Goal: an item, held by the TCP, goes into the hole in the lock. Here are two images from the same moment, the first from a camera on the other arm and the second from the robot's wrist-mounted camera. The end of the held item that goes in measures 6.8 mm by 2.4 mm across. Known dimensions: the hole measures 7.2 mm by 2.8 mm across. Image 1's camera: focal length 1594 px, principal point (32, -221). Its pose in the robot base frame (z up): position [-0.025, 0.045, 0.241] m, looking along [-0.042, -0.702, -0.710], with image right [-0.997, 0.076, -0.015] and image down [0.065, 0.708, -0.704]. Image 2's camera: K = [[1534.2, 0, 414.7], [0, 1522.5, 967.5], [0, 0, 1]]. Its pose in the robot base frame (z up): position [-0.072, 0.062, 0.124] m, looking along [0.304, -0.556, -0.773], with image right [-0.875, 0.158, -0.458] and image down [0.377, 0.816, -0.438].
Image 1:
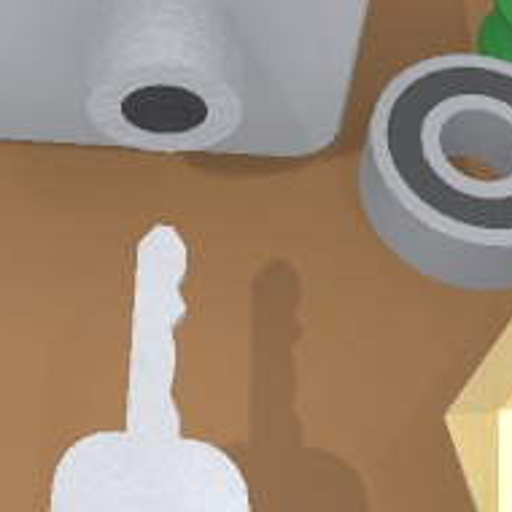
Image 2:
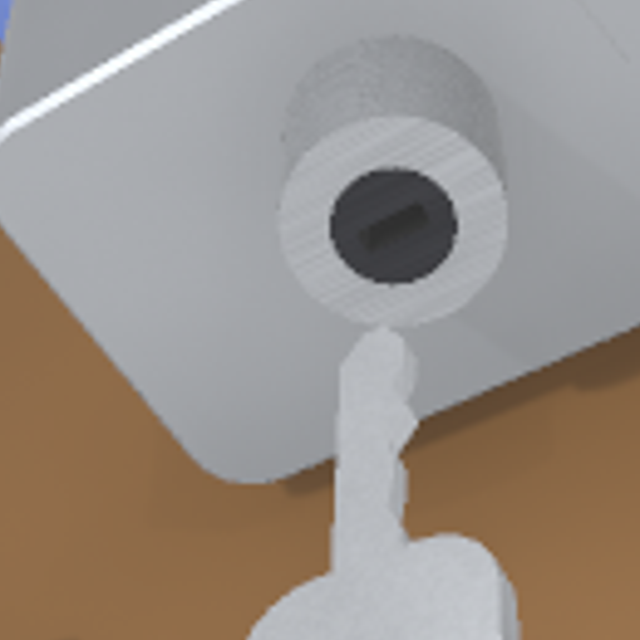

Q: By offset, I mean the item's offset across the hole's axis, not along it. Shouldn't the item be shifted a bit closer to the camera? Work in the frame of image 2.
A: No
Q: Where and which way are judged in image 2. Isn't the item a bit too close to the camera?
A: Yes
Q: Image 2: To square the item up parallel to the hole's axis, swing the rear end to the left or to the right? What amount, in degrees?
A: 1° right
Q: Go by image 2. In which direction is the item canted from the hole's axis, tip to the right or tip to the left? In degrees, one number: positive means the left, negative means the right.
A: -1
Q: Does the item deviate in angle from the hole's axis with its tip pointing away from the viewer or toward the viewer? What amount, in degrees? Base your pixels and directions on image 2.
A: 1° toward
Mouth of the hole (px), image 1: (164, 109)
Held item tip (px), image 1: (164, 230)
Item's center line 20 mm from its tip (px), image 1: (156, 371)
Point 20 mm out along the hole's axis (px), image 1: (161, 232)
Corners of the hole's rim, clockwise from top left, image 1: (140, 103), (189, 105), (188, 116), (139, 113)
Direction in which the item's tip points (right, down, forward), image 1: [0.11, -0.71, 0.70]
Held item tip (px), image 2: (380, 339)
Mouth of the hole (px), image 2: (393, 228)
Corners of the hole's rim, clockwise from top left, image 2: (355, 232), (419, 200), (432, 223), (368, 254)
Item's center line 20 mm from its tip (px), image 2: (376, 495)
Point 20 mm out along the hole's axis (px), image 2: (396, 359)
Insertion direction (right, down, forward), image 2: [-0.02, -0.86, 0.50]
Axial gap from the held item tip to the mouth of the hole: 22 mm
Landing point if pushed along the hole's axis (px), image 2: (378, 194)
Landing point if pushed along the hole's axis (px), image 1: (167, 95)
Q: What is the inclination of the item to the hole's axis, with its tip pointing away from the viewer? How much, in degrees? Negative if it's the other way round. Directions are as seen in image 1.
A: 0
